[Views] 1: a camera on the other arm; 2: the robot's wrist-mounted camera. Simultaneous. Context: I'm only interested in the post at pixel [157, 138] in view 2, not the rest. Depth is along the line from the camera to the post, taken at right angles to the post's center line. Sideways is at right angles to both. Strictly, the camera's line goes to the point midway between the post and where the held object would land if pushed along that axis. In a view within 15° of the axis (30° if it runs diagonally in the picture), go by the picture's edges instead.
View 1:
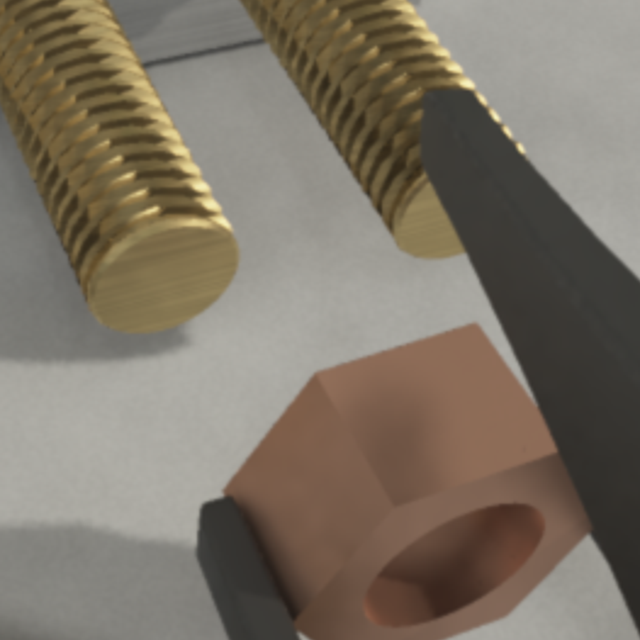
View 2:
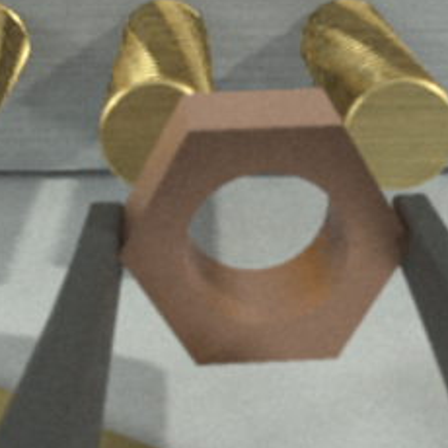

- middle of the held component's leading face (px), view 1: (376, 437)
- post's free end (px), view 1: (166, 281)
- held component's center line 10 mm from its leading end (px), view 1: (421, 511)
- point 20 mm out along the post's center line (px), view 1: (229, 411)
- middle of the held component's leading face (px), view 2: (254, 202)
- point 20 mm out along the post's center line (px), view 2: (154, 179)
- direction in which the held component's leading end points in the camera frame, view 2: [-0.06, -0.40, 0.91]
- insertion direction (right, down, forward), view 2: [-0.03, -0.40, 0.91]
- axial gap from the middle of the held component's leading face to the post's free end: 27.8 mm
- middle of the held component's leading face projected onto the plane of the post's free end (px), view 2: (244, 141)
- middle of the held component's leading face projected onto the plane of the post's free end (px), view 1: (275, 258)
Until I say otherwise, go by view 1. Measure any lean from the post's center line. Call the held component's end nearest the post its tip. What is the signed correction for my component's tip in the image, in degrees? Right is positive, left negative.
2°
